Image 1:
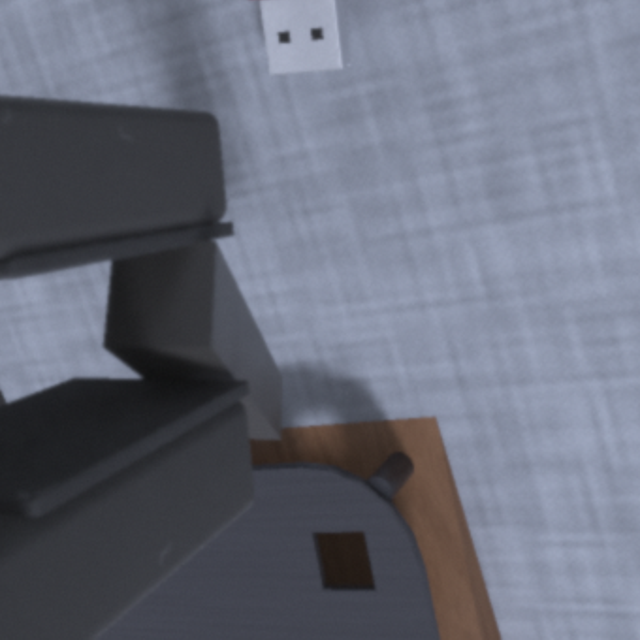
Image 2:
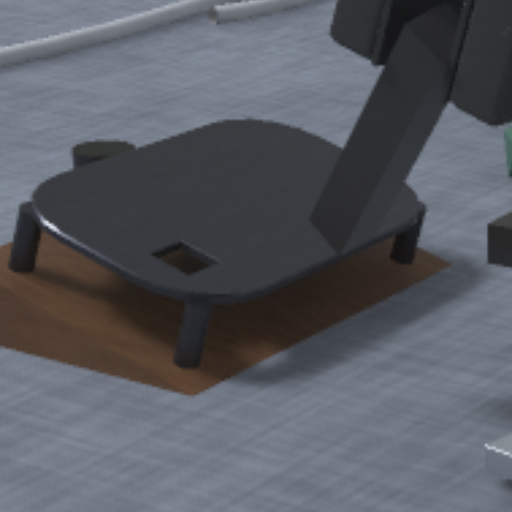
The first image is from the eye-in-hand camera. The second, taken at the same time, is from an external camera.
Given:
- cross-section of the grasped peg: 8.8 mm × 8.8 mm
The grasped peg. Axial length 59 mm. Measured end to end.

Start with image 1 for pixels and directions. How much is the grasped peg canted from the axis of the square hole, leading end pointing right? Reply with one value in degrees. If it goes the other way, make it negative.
-17

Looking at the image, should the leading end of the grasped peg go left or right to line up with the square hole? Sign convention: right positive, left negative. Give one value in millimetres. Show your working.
Leading end at (251, 407), square hole at (342, 561)
Gap along the axis ≈ 21.2 mm
Pushed straight in, it lands at (307, 372)
Its miss has a component of 36.1 px left
Scale that way ≈ 5.75 px/mm
Offset = 36.1 / 5.75 = 6.3 mm
Answer: 6.3

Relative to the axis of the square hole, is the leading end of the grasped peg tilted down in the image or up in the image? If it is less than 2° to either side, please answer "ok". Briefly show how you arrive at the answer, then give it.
Leading end at (251, 407)
50 mm back along its center line: (182, 320)
If it were straight, that would be at (7, 557)
The difference has a component of 236.8 px up in the image
At about 10.91 px/mm, that's 236.8 / 10.91 = 21.7 mm
Its back end leans asin(21.7 / 50) = 26° that way, so its leading end points down in the image
Answer: Down

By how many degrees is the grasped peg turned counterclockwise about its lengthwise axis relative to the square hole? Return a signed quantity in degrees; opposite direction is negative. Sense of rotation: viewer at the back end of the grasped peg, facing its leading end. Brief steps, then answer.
Across its leading end, its midline runs from (221, 407) to (281, 407)
Matched to the square hole, that would run from (221, 410) to (281, 404)
So it's rolled about 6° clockwise
Answer: -6

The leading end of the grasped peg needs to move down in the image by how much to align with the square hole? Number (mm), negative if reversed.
30.5

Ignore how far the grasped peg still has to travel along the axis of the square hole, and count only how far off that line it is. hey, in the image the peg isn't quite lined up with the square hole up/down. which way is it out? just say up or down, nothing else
up
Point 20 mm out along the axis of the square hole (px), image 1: (294, 622)
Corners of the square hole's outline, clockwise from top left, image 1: (311, 533), (363, 532), (374, 590), (322, 589)
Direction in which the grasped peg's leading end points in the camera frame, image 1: [0.13, 0.40, 0.91]
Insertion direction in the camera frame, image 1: [0.45, -0.03, 0.89]
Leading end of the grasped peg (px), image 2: (342, 226)
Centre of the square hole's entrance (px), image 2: (185, 257)
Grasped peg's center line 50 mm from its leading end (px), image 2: (426, 64)
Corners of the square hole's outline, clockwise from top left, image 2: (150, 253), (181, 240), (219, 261), (188, 274)
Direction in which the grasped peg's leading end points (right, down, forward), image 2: [-0.33, 0.58, 0.74]
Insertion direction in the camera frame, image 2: [-0.25, 0.91, 0.33]
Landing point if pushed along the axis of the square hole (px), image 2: (316, 330)

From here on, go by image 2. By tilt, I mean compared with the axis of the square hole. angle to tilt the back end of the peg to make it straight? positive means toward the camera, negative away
-31°

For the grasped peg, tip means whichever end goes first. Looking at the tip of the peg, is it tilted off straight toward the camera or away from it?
Away
